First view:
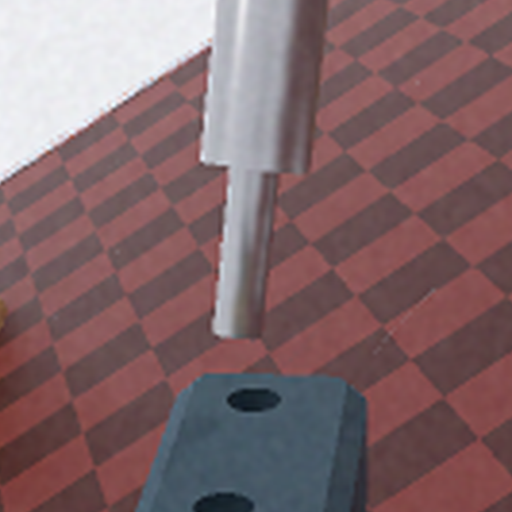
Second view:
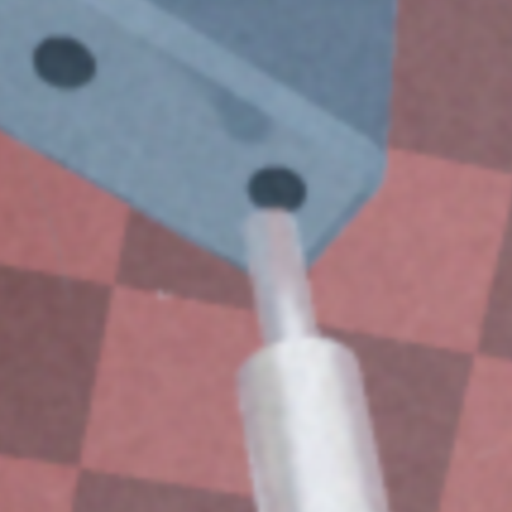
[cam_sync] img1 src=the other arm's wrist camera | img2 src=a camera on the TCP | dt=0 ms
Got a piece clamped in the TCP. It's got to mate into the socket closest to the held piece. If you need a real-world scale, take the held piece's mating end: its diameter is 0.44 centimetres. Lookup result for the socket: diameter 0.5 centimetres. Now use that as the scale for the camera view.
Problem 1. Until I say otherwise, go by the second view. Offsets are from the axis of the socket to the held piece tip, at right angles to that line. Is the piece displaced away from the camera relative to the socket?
No
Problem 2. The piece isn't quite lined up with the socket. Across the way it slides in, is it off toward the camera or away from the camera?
toward
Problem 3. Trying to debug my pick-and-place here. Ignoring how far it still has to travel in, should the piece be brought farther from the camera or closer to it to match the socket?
Farther
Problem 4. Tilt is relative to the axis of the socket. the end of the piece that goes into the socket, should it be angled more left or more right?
right
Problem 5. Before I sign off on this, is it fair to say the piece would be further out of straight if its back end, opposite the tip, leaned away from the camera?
Yes
